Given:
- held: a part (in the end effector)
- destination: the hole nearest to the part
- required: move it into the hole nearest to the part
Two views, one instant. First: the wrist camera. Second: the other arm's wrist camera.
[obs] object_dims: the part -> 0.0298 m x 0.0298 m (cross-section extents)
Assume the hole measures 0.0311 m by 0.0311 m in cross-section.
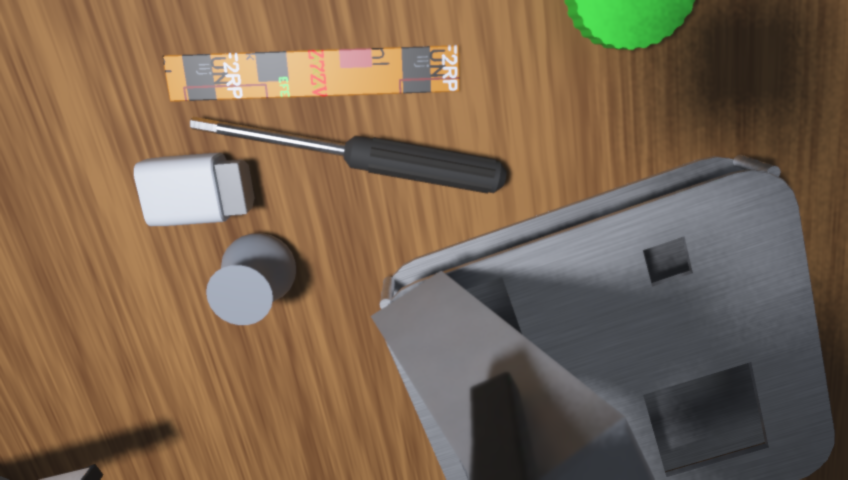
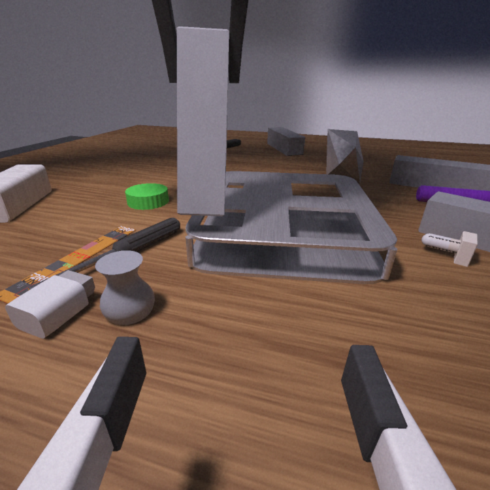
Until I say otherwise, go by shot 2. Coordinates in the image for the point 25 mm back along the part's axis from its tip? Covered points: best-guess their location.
[203, 176]
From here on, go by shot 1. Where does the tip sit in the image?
[424, 324]
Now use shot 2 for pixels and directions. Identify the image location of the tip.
[202, 213]
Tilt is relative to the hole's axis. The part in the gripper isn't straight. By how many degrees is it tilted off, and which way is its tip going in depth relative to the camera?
18°, tip toward the camera
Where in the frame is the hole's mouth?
[223, 216]
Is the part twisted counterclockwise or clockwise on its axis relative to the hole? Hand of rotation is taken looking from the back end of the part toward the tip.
counterclockwise
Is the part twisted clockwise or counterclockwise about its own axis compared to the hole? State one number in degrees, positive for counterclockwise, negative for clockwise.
8
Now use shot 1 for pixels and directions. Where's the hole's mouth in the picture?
[475, 325]
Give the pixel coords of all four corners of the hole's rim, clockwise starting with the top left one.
[423, 303], [502, 277], [526, 346], [451, 370]
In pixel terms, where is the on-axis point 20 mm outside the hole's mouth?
[481, 351]
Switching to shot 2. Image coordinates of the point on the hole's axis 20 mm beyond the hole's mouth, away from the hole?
[223, 191]
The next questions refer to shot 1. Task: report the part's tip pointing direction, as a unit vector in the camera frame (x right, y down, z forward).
[-0.29, -0.21, 0.93]
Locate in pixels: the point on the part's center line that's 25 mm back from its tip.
[447, 351]
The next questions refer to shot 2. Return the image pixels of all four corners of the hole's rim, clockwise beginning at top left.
[207, 208], [246, 209], [242, 226], [198, 224]
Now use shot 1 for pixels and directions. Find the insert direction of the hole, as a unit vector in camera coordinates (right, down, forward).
[-0.01, -0.32, 0.95]
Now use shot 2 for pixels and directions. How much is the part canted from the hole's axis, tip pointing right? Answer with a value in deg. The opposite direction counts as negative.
-3
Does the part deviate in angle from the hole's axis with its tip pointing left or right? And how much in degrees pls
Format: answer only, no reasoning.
left, 3°
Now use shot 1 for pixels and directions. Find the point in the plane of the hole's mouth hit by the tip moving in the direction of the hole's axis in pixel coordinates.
[424, 313]
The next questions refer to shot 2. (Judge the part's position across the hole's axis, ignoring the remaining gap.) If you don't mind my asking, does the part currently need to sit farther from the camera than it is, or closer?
farther
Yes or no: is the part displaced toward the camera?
Yes
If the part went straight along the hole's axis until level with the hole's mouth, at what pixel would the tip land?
[203, 225]
